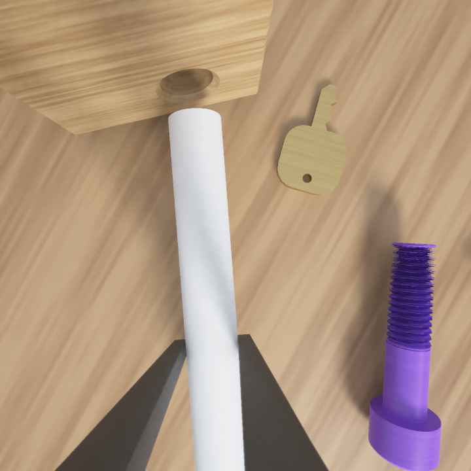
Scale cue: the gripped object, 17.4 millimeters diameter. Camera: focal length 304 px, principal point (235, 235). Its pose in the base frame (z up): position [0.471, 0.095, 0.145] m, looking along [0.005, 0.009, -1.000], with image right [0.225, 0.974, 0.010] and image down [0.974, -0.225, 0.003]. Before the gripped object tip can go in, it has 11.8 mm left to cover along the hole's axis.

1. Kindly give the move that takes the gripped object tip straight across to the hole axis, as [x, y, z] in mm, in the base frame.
[0.0, 0.1, -1.9]
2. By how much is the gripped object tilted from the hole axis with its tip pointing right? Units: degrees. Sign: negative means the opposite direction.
9
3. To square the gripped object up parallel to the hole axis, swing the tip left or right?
Left
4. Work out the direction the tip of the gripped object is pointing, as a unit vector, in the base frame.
[-0.99, 0.15, 0.00]
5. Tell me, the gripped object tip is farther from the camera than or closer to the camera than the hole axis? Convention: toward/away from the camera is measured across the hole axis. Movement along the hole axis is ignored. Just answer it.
Closer
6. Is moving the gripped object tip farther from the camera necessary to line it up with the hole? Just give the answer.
Yes
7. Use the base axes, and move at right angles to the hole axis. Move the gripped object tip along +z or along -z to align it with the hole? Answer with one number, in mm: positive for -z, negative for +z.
1.9
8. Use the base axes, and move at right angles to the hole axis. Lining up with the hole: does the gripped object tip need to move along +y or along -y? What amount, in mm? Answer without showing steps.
+y, 0.1 mm
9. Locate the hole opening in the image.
(188, 87)
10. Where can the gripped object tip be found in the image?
(194, 119)
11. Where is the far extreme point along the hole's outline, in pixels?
(190, 99)
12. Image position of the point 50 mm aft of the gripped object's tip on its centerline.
(206, 268)
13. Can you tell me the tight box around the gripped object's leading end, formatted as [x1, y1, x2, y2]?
[168, 108, 220, 128]
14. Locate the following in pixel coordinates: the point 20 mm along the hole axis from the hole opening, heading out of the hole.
(201, 144)
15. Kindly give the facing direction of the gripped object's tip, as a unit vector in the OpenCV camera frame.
[-0.08, -1.00, 0.00]
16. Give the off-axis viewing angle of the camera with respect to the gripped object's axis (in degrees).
69°
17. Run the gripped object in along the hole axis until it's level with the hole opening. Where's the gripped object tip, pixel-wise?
(186, 84)
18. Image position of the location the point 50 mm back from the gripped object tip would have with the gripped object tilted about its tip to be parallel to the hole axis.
(228, 264)
